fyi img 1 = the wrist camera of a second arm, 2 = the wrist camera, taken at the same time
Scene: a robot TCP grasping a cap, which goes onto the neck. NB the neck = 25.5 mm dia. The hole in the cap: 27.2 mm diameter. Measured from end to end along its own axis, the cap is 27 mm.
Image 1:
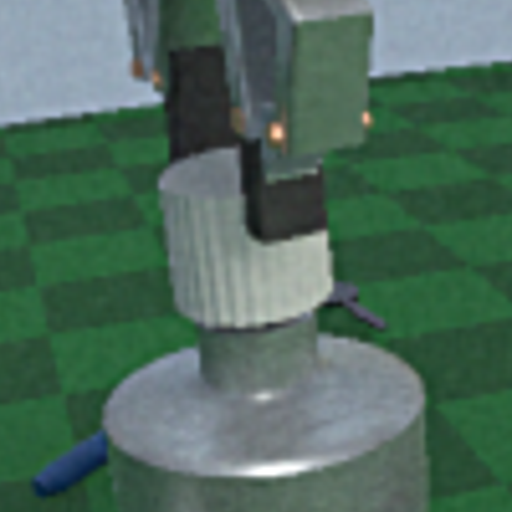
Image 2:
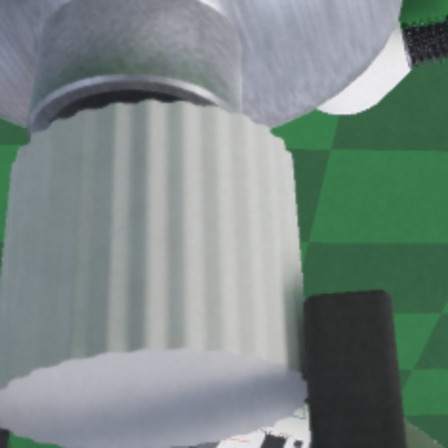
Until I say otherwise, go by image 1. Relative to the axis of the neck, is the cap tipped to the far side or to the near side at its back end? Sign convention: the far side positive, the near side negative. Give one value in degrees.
-2

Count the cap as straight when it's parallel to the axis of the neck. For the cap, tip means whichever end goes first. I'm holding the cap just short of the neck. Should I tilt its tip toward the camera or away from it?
Toward the camera.

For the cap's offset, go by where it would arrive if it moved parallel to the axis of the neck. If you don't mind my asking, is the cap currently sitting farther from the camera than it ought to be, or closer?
closer
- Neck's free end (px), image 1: (254, 309)
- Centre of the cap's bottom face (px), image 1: (253, 292)
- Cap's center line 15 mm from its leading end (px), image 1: (245, 224)
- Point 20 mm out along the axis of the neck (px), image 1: (246, 218)
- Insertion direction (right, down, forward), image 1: [0.06, 0.94, 0.33]
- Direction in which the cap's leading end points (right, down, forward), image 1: [0.08, 0.92, 0.38]
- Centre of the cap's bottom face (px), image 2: (155, 175)
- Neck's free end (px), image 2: (135, 139)
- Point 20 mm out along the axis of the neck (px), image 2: (125, 297)
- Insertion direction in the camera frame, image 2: [-0.07, -0.77, 0.63]
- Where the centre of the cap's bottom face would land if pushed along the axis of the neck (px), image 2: (156, 141)
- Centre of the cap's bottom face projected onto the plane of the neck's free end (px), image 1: (255, 313)
